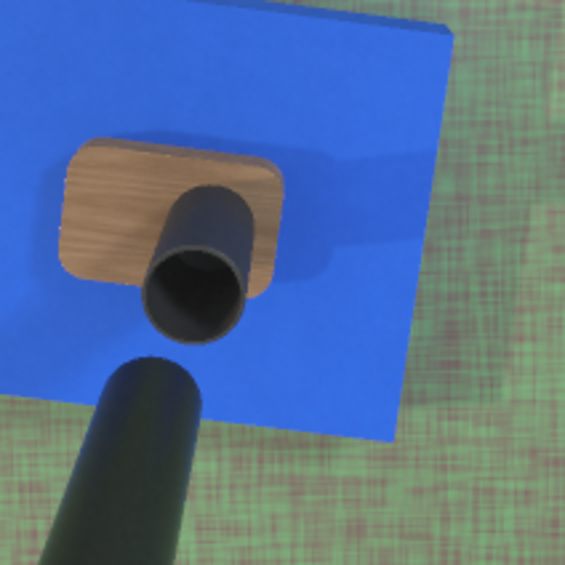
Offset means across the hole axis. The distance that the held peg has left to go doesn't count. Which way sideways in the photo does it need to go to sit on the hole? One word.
right
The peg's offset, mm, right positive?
-3.1 mm
